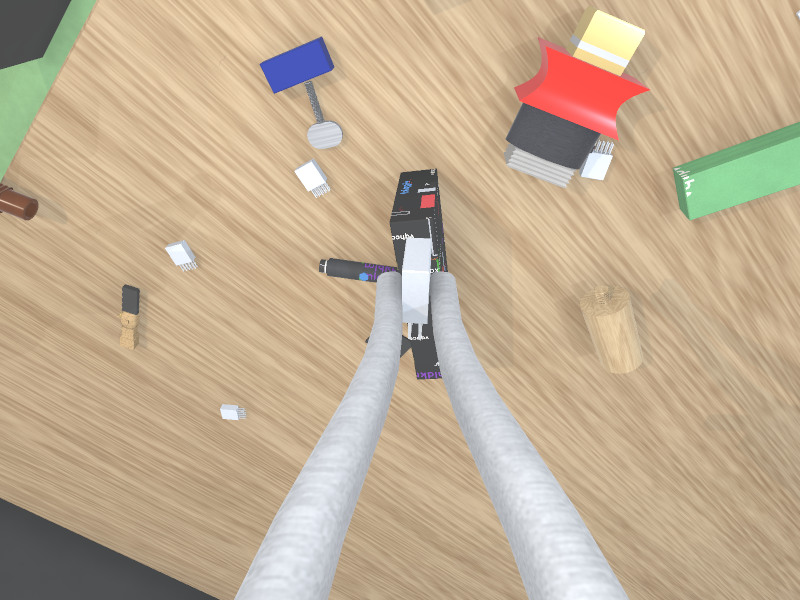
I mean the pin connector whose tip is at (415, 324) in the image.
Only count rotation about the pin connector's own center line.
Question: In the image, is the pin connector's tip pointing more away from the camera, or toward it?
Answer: Away

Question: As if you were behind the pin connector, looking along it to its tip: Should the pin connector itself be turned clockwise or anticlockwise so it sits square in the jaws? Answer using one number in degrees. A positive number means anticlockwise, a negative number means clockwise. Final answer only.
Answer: 5
